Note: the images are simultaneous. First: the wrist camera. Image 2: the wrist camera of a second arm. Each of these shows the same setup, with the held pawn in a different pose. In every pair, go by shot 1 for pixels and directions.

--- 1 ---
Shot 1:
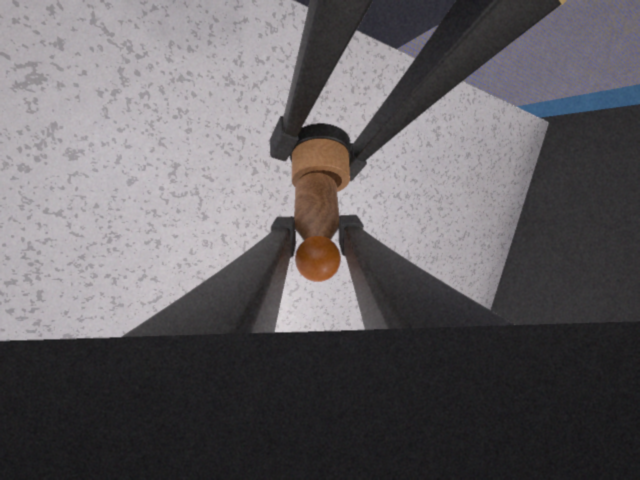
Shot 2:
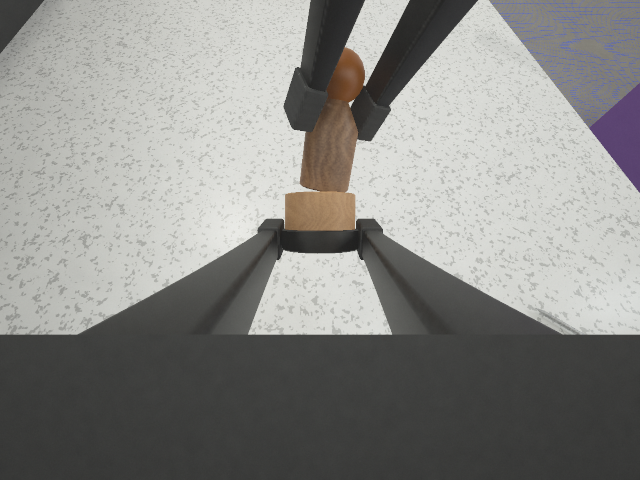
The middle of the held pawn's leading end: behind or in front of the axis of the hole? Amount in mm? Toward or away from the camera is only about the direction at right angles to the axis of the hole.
Behind, 1.0 mm
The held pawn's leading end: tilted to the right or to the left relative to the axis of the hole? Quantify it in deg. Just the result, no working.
Left, 1°
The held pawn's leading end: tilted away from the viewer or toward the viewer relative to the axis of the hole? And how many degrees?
Away, 18°
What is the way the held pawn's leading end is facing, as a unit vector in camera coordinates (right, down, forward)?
[-0.03, -0.79, 0.61]

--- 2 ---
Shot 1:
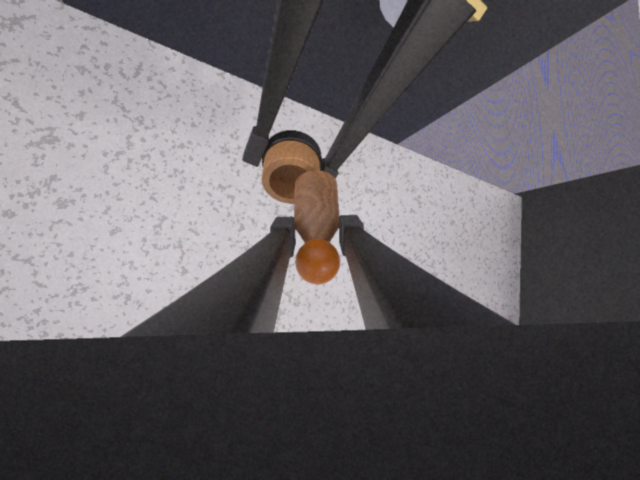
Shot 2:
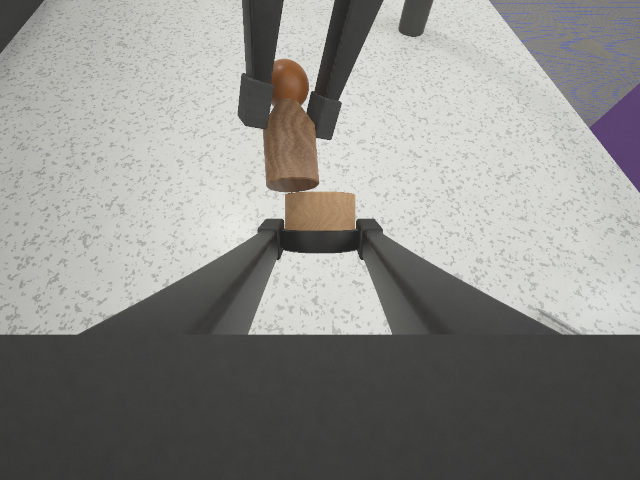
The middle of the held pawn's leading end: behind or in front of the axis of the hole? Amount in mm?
In front, 1.6 mm
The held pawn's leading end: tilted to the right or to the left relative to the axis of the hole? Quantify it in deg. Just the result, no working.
0°
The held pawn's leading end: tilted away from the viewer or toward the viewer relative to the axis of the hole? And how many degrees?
Toward, 9°
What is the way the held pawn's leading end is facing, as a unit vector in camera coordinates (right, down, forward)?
[-0.02, -0.86, 0.52]

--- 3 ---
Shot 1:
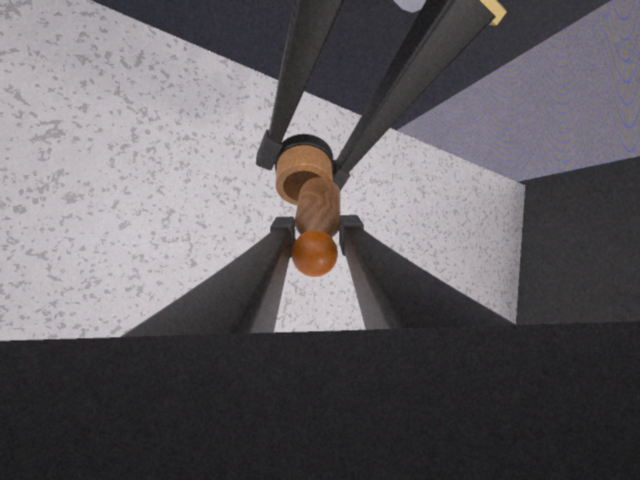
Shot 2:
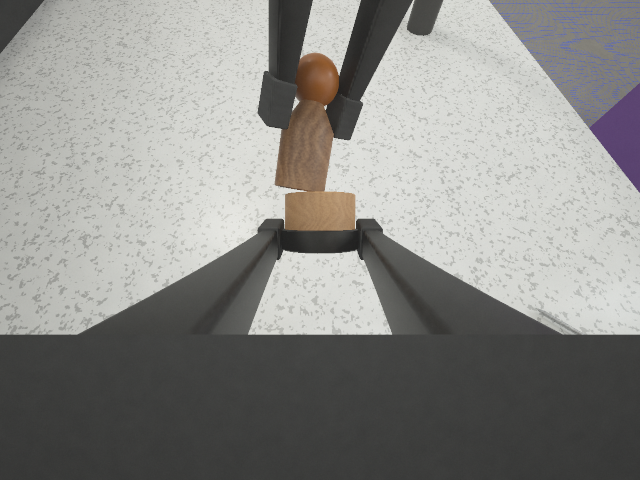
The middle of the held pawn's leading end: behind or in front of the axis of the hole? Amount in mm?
Behind, 3.3 mm
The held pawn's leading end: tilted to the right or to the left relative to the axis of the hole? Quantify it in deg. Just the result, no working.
Right, 5°
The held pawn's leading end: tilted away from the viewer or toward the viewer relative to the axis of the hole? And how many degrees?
Away, 11°
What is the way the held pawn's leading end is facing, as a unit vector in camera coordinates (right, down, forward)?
[0.05, -0.68, 0.73]

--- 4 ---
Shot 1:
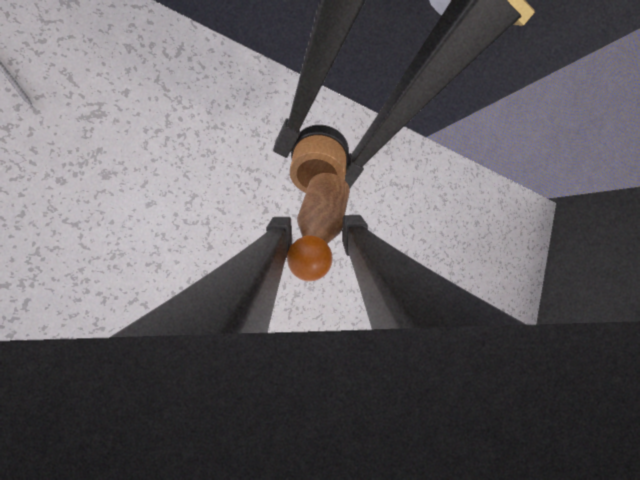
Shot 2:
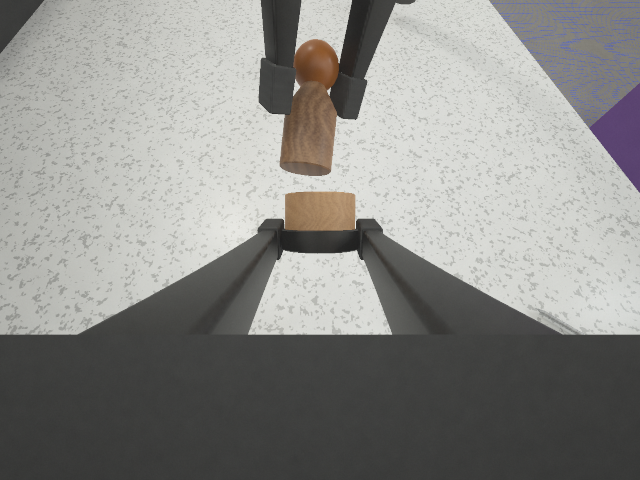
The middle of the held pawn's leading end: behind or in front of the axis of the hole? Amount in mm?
In front, 1.1 mm
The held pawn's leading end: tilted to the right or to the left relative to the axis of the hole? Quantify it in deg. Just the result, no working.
Right, 7°
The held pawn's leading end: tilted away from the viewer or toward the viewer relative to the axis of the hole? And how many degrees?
Toward, 1°
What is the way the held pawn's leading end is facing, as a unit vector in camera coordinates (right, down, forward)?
[0.21, -0.78, 0.59]

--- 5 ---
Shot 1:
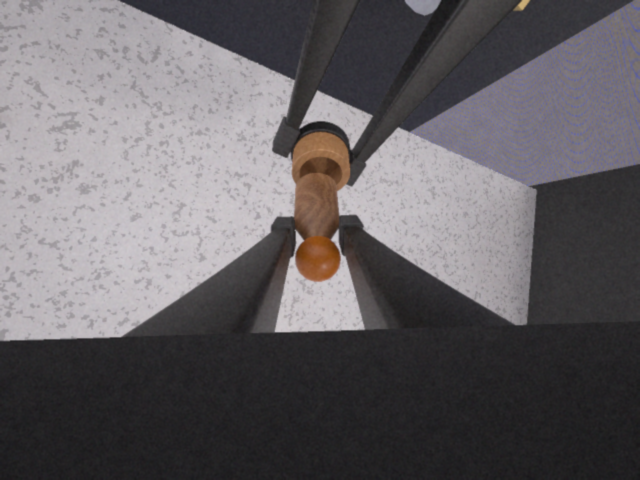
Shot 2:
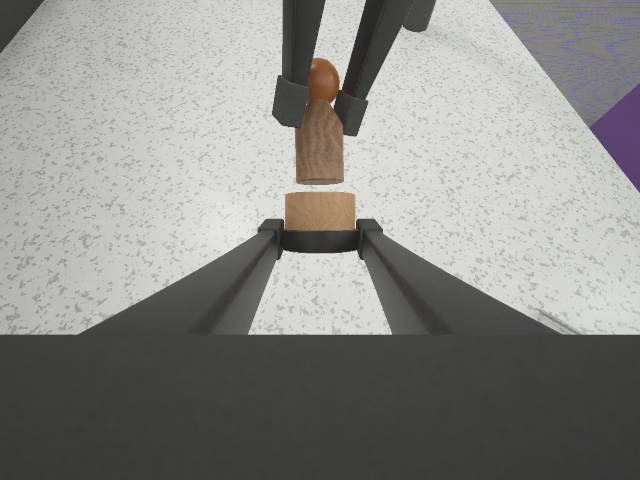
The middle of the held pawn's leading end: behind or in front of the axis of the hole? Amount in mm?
Behind, 4.5 mm
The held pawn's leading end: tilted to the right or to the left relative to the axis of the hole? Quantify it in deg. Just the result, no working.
Left, 2°
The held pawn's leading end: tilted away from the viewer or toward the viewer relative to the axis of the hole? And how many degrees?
0°
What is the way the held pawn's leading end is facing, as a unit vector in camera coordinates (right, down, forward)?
[-0.03, -0.79, 0.61]
